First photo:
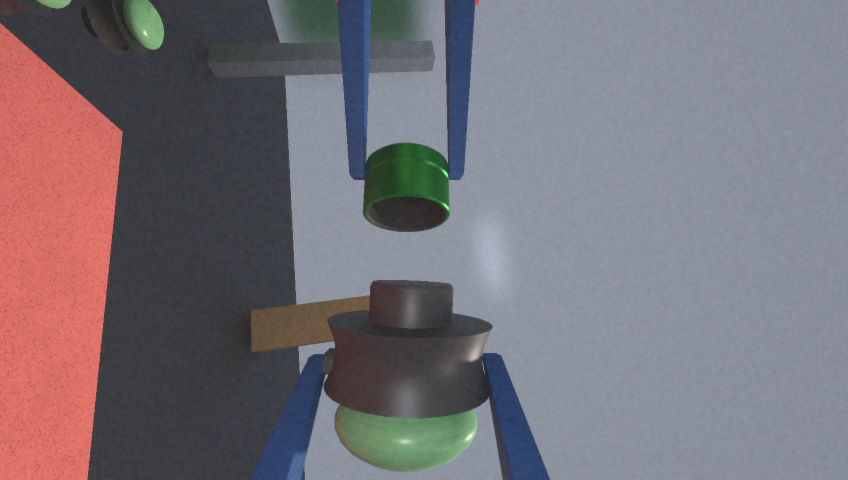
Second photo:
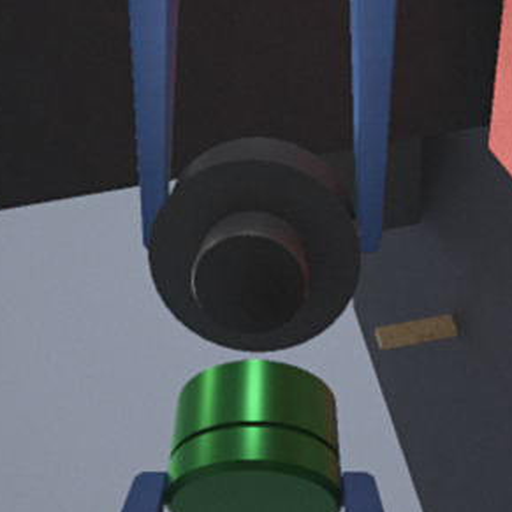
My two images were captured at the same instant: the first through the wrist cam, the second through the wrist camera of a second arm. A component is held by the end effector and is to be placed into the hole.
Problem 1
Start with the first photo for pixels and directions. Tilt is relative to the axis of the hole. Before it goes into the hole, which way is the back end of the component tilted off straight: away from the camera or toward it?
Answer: The back end is tilted 19° away from the camera.

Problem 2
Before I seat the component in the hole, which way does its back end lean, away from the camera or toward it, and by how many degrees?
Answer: Away from the camera, by 19 degrees.

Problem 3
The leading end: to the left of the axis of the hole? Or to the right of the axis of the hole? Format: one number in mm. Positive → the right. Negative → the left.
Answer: 2.4

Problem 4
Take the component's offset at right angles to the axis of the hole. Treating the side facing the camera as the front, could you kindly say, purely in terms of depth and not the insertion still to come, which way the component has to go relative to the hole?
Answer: Toward the back

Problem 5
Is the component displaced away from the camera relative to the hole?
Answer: No

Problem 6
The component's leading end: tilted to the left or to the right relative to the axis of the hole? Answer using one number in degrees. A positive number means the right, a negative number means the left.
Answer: 2

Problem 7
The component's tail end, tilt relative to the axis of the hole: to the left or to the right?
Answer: left
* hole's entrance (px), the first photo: (406, 215)
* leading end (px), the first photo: (412, 282)
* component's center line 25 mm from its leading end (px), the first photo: (409, 352)
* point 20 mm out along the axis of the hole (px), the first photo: (406, 261)
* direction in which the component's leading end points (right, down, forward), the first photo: [0.04, -1.00, 0.06]
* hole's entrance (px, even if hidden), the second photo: (257, 406)
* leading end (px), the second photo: (249, 286)
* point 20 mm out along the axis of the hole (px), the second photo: (259, 337)
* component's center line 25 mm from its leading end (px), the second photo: (257, 245)
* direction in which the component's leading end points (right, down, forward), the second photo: [-0.05, 0.42, -0.91]
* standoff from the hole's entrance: 30.4 mm
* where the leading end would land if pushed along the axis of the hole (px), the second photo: (244, 387)
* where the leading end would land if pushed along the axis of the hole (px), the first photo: (412, 207)

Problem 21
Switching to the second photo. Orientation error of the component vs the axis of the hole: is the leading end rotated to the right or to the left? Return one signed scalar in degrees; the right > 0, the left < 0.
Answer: -4
